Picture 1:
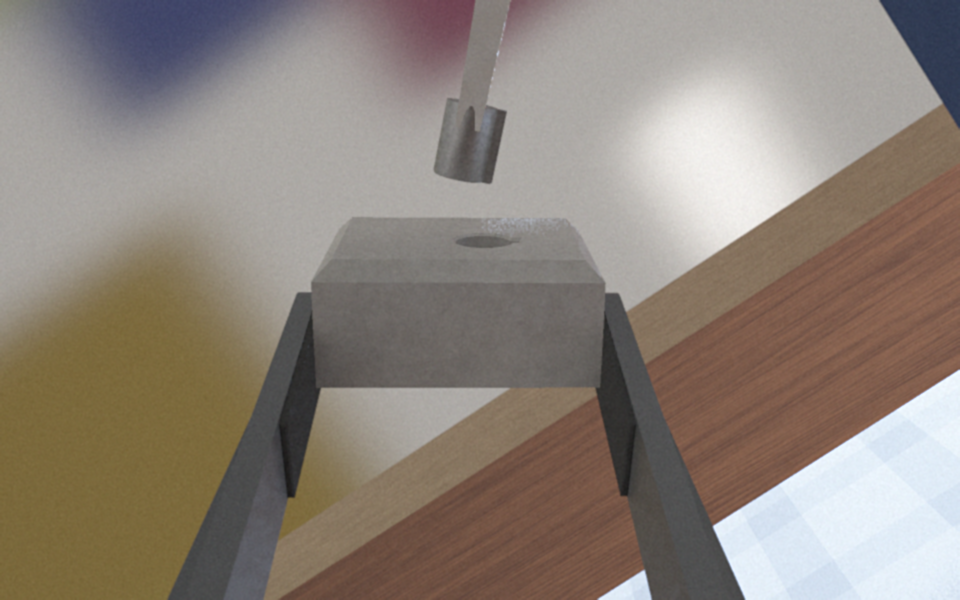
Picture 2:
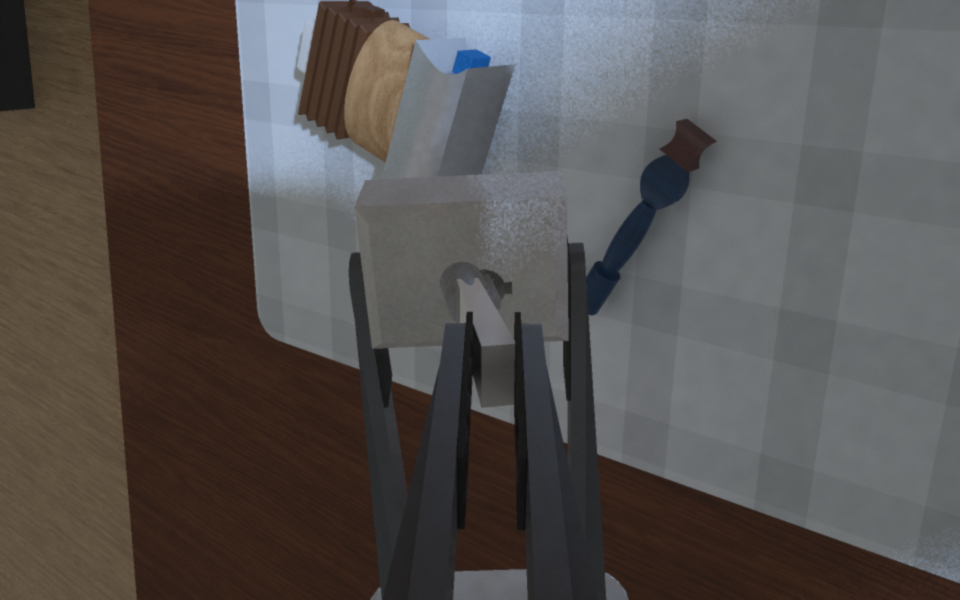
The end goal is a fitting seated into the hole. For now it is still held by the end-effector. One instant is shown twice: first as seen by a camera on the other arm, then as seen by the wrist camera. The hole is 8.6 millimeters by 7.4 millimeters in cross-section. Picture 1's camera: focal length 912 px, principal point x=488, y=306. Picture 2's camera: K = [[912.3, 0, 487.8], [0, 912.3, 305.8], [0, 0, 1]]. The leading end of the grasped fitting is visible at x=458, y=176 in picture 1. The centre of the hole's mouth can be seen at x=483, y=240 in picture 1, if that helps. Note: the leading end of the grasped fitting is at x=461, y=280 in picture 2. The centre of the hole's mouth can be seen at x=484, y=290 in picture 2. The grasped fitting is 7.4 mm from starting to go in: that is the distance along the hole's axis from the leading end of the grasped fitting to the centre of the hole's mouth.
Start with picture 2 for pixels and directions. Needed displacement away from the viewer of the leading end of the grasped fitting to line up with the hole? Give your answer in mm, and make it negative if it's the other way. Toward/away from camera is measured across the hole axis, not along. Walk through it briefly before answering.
Picture 2: tip at x=461, y=280, hole at x=484, y=290
Picture 1: tip at x=458, y=176, hole at x=483, y=240
Let g be the gap along the axis, d the offset away from picture 2's camera, and s the offset to the right in picture 2
s ≈ -3.9 mm
In picture 2 it looks -1.4 mm out along the axis: 0.43 g + 0.9 d + 0.03 s = -1.4
In picture 1 it looks 8.5 mm out along the axis: 0.97 g - 0.25 d - 0.02 s = 8.5
Solving: g = 7.4 mm, d = -5.0 mm
=> 5.0

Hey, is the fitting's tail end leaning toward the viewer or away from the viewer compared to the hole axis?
Toward

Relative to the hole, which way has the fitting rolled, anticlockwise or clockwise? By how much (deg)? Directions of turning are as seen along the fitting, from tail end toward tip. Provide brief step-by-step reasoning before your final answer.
Across its tip, its midline runs from x=436, y=282 to x=485, y=279
Matched to the hole, that would run from x=436, y=283 to x=485, y=277
So it's rolled about 3° clockwise
=> Clockwise, 3°

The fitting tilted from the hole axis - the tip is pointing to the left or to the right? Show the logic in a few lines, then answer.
Tip at x=461, y=280
30 mm back along its center line: x=496, y=369
If it were straight, that would be at x=452, y=376
The difference has a component of 42.9 px to the right
At about 7.52 px/mm, that's 42.9 / 7.52 = 5.7 mm
Its tail end leans asin(5.7 / 30) = 11° that way, so its tip points to the left
=> Left
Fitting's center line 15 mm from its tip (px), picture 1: x=480, y=64
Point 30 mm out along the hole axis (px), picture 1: x=486, y=0
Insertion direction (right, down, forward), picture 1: [-0.01, 0.95, 0.32]
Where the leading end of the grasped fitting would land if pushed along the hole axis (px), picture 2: x=462, y=262
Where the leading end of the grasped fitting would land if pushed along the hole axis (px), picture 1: x=458, y=230

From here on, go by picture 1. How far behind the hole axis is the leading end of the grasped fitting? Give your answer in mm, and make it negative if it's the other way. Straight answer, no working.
5.4

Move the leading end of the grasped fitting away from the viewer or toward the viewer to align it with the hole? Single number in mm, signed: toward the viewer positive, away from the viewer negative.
5.4
